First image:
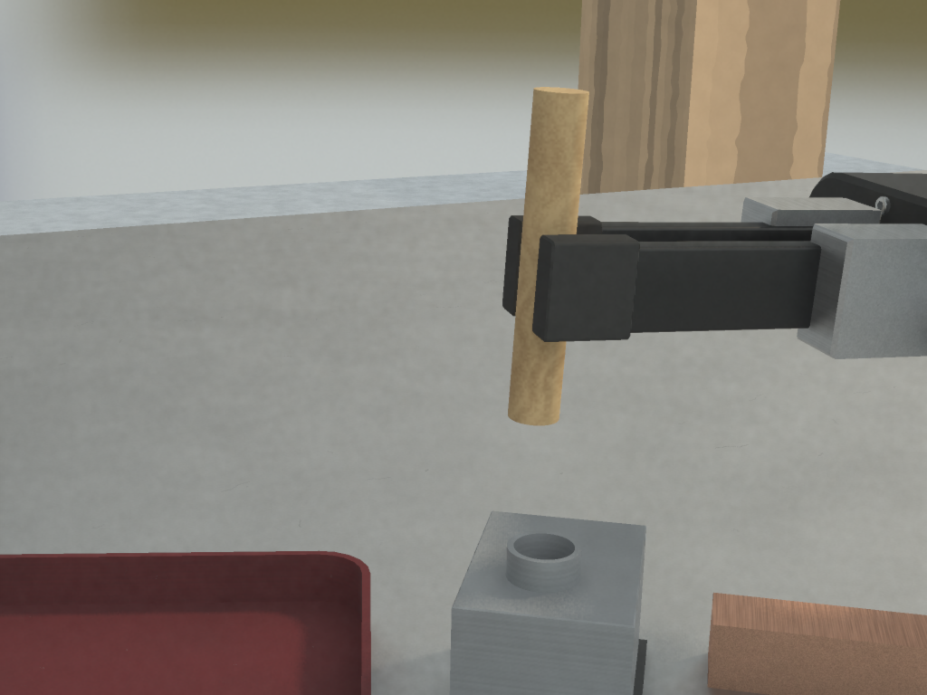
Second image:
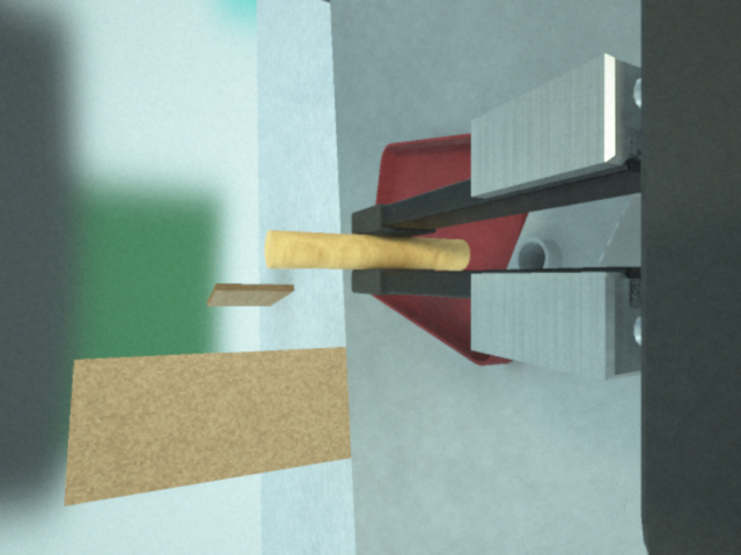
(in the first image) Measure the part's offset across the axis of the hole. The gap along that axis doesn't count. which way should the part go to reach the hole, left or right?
right
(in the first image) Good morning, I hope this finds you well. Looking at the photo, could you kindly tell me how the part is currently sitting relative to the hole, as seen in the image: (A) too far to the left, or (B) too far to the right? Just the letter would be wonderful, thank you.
A
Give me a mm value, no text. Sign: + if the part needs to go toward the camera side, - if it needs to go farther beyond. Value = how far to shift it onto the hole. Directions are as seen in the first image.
-1.3
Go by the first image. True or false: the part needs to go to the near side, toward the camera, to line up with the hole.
False
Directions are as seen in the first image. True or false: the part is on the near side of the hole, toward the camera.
True
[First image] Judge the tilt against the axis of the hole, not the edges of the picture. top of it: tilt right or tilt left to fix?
left
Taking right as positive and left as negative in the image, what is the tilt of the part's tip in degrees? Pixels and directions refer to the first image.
-2°
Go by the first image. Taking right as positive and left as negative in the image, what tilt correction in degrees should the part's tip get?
2°
